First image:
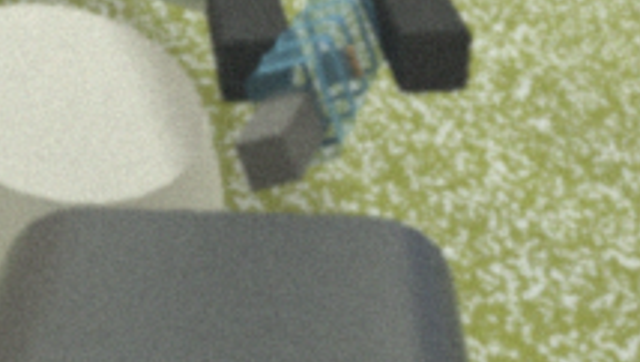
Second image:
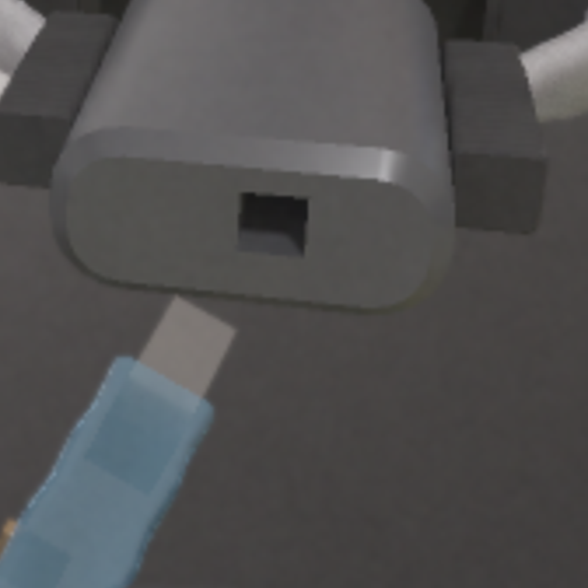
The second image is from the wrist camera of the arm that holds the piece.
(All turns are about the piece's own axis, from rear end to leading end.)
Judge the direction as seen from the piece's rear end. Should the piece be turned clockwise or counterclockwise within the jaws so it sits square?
Counterclockwise
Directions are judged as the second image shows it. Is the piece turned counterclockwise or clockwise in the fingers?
Clockwise
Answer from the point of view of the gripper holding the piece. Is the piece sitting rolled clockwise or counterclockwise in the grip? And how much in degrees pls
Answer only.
19° clockwise
